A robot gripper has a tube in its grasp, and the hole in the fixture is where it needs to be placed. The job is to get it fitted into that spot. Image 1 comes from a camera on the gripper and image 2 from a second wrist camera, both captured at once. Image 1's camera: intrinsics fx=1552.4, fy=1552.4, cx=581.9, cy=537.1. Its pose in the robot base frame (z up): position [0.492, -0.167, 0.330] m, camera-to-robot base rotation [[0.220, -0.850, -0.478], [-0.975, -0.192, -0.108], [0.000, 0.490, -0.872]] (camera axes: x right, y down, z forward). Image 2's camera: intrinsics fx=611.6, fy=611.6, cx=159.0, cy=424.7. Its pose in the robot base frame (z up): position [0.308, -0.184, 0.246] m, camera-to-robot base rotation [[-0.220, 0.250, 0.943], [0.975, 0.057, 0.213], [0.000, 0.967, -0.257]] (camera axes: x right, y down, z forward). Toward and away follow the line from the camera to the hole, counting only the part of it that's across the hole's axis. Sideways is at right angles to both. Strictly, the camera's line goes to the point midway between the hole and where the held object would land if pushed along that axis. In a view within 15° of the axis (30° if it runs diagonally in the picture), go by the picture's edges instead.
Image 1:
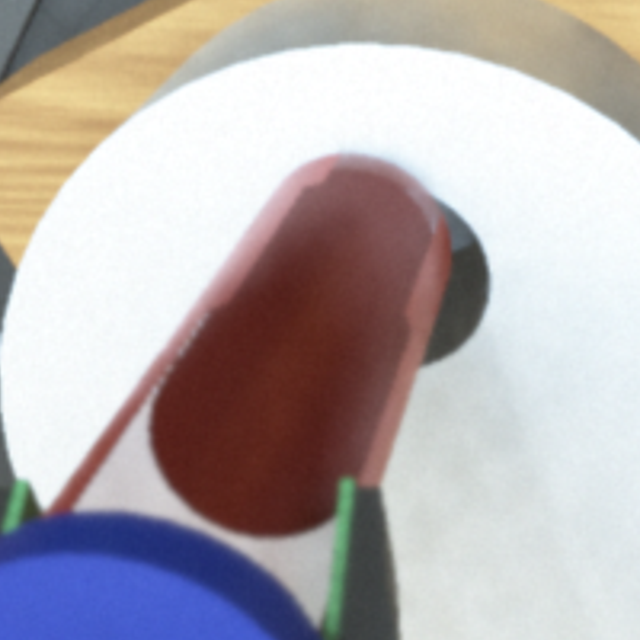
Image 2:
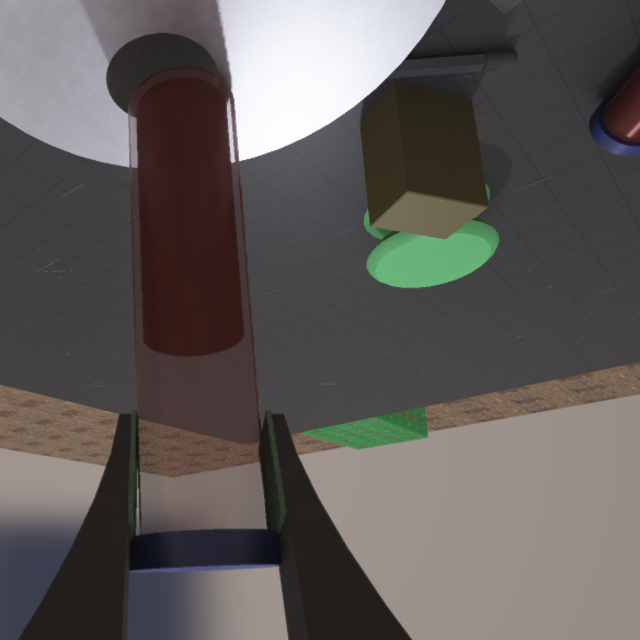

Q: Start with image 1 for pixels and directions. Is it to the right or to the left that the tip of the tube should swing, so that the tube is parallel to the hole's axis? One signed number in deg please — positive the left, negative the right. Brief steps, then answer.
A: Tip at (356, 245)
50 mm back along its center line: (275, 408)
If it were straight, that would be at (293, 408)
The difference has a component of 16.8 px to the left
At about 10.16 px/mm, that's 16.8 / 10.16 = 1.7 mm
Its back end leans asin(1.7 / 50) = 2° that way, so its tip points to the right
Answer: 2

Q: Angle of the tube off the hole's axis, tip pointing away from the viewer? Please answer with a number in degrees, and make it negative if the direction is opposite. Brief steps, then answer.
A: If it were straight, the tube would be seen about 20° from end-on
It's seen about 21° from end-on
Its back end leans 21 - 20 = 1° away from the viewer, so its tip points toward the viewer
Answer: -1

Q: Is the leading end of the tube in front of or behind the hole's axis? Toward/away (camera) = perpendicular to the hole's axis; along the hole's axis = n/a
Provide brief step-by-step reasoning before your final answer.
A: Image 1: tip at (356, 245), hole at (394, 280)
Image 2: tip at (181, 107), hole at (162, 82)
Let g be the gap along the axis, d the offset away from image 1's camera, and s the offset to the right in image 1
s ≈ -6.1 mm
In image 1 it looks -2.7 mm out along the axis: 0.36 g + 0.93 d + 0.04 s = -2.7
In image 2 it looks 5.1 mm out along the axis: 0.72 g - 0.65 d - 0.26 s = 5.1
Solving: g = 1.8 mm, d = -3.4 mm
Answer: in front

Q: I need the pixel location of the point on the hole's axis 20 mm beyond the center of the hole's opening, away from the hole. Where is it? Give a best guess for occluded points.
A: (376, 338)

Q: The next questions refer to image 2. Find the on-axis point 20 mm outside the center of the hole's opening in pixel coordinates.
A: (162, 157)

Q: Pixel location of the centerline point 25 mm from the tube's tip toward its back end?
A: (186, 200)

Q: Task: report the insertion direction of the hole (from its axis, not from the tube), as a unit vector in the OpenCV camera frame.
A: [0.00, -0.97, 0.26]

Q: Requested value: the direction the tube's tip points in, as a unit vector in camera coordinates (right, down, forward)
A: [-0.04, -0.97, 0.26]

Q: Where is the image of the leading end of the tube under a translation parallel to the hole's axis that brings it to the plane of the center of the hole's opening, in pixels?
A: (180, 100)

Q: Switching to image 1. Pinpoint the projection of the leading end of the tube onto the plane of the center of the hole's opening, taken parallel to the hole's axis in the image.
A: (358, 241)
